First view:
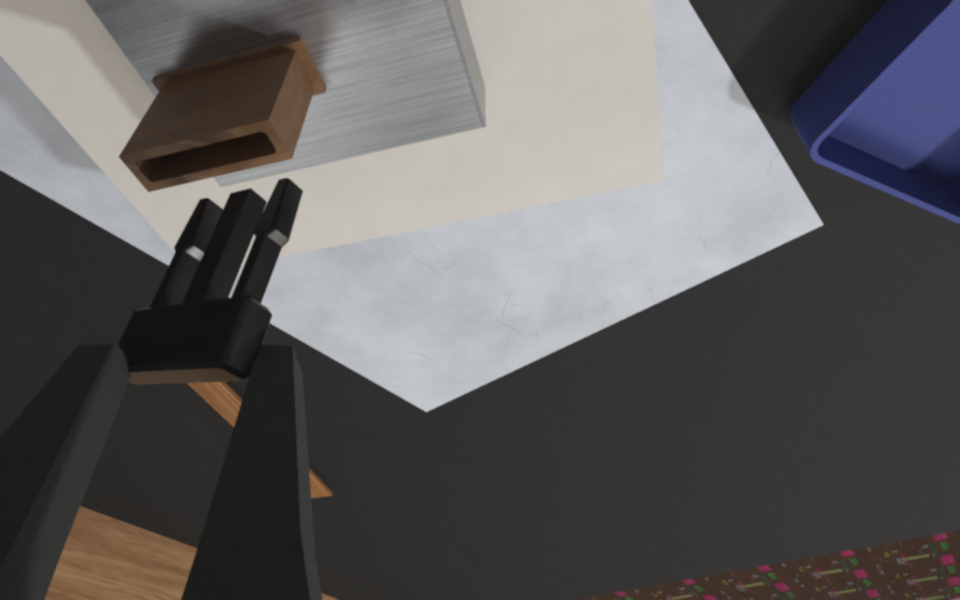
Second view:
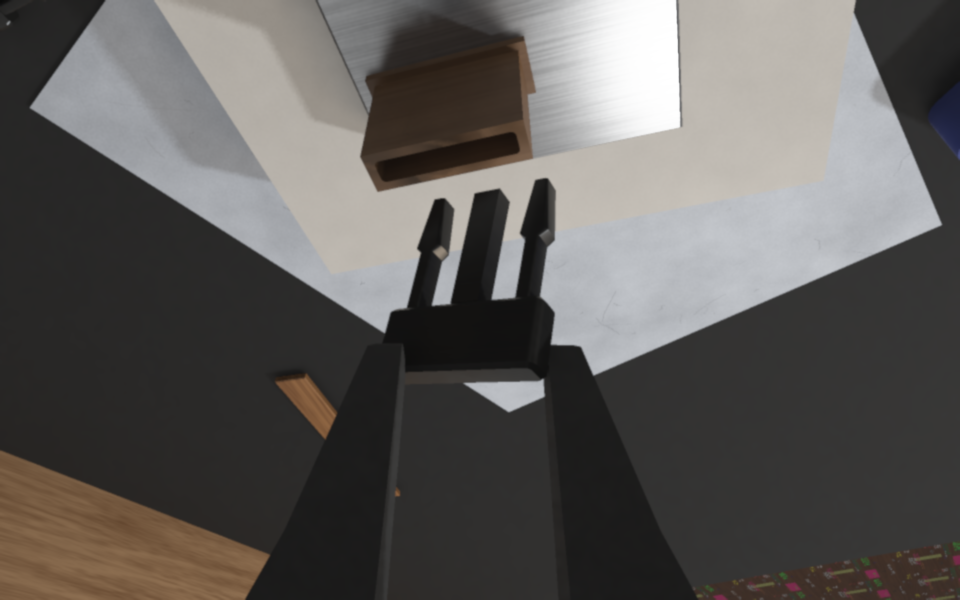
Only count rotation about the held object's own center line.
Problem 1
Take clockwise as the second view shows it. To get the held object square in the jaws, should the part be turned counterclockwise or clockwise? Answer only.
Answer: clockwise

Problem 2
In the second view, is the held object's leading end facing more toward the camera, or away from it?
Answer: away
